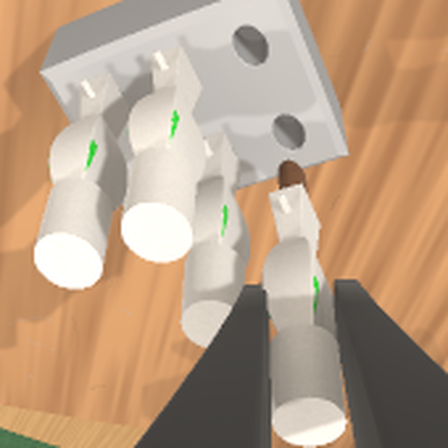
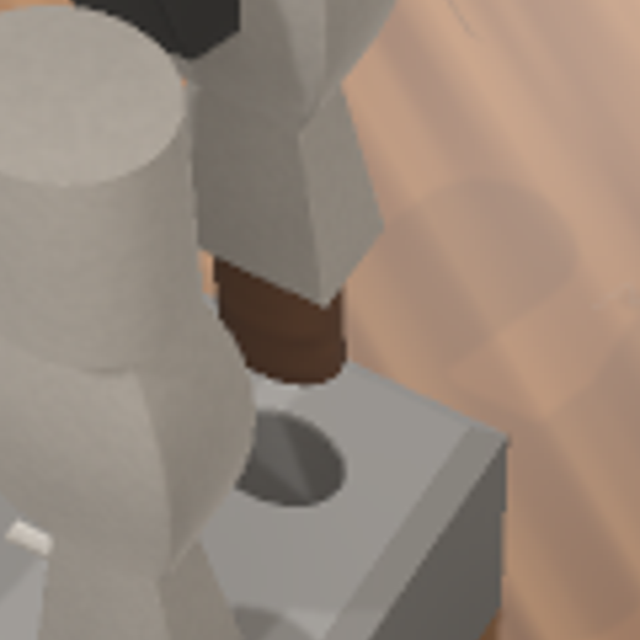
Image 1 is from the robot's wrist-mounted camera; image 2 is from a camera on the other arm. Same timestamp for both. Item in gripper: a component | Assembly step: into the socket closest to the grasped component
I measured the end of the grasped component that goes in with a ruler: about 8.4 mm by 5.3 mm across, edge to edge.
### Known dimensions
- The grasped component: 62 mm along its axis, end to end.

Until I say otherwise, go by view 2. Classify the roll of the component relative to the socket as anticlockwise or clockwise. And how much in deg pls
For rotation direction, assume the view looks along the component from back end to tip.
0 degrees
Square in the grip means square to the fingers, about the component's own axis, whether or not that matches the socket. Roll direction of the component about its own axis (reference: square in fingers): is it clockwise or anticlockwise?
Anticlockwise
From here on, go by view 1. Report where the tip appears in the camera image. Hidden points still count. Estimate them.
[292, 175]
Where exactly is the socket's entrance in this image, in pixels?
[288, 133]
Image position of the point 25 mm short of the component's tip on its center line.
[298, 257]
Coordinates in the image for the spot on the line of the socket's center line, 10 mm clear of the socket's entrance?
[290, 159]
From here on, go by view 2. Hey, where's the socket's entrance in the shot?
[274, 456]
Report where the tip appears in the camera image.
[282, 346]
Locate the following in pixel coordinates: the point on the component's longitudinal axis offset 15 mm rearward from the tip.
[271, 186]
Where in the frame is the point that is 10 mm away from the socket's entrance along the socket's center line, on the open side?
[268, 364]
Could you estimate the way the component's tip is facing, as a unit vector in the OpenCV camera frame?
[-0.02, 0.51, 0.86]
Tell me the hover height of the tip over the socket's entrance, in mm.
13.3
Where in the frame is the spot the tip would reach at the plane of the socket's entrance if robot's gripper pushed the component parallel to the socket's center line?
[290, 470]
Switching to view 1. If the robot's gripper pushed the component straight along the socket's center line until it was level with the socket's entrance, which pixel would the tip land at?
[289, 138]
